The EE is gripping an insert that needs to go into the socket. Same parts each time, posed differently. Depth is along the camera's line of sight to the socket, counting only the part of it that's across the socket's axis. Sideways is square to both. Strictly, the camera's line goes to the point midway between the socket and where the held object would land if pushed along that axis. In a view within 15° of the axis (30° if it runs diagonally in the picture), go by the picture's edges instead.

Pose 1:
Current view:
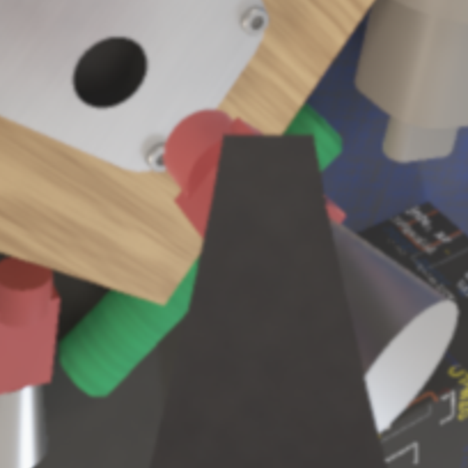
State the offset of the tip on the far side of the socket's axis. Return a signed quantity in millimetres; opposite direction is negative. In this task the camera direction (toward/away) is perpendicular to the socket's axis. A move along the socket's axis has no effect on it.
5.7
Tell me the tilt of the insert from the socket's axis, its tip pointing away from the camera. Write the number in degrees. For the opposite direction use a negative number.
0
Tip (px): [199, 144]

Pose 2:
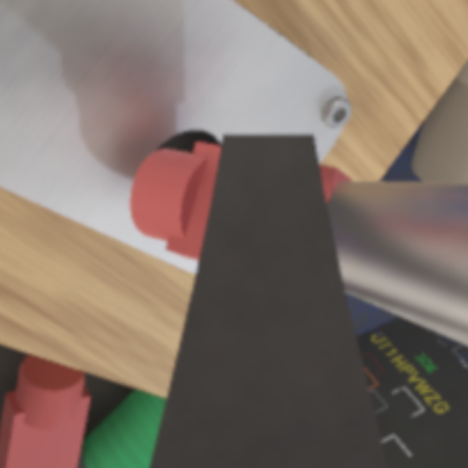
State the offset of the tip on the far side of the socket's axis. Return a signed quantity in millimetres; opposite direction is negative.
-3.9
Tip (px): [155, 192]

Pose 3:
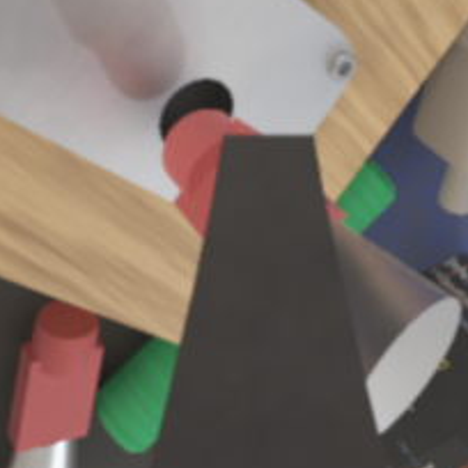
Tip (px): [197, 145]

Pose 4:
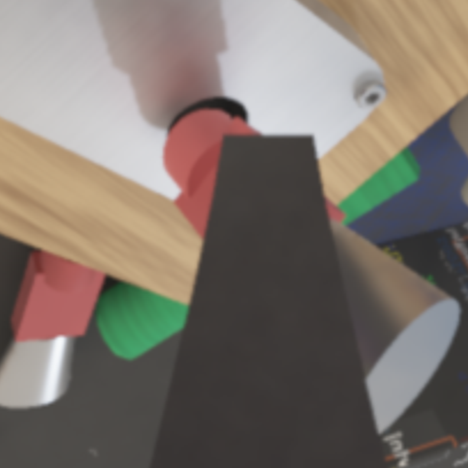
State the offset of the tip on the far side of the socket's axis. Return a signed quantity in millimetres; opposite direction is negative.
-0.6
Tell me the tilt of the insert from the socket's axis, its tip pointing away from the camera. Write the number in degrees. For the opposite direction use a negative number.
10
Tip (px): [198, 144]

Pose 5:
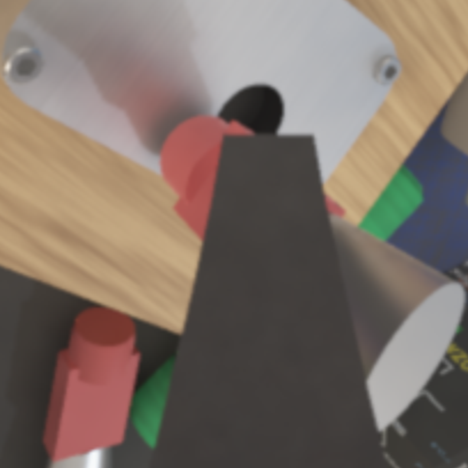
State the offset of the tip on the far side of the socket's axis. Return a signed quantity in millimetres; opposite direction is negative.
-7.5
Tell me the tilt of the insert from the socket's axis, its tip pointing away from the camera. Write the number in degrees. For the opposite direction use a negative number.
2
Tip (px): [195, 151]

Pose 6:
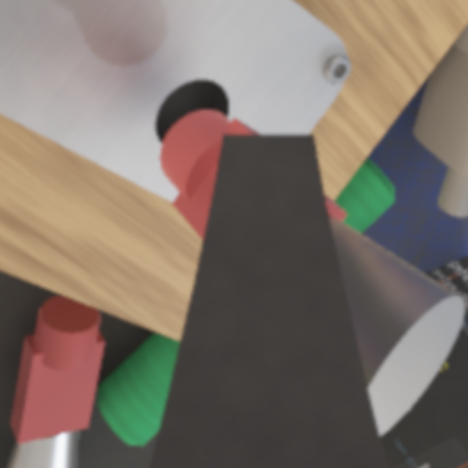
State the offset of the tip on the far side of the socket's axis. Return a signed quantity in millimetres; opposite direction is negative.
-4.2
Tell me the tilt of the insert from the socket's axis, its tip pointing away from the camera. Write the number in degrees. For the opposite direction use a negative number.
-2
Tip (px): [195, 145]

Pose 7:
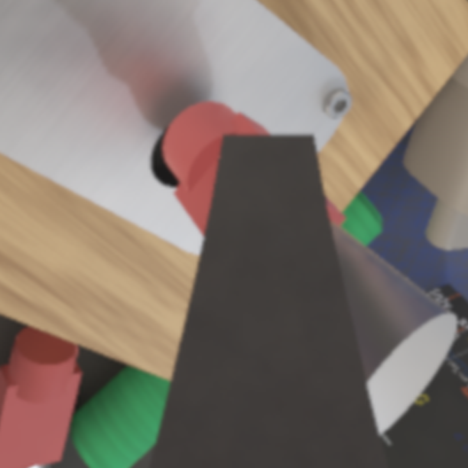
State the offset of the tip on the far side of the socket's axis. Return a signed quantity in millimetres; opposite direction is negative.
-5.0
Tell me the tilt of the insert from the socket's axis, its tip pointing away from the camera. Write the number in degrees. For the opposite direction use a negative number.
-1
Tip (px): [199, 135]

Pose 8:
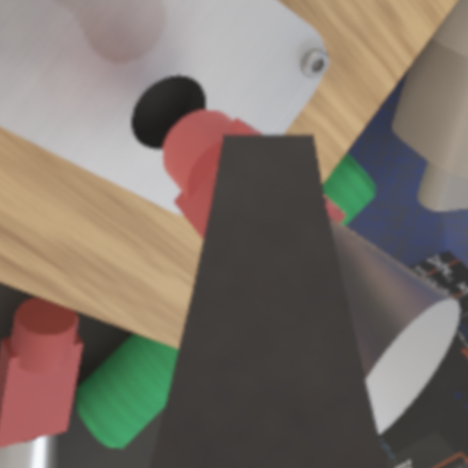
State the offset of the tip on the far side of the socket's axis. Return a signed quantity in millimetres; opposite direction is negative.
0.0
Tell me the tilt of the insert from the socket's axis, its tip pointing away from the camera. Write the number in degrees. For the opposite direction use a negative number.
0
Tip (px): [198, 144]
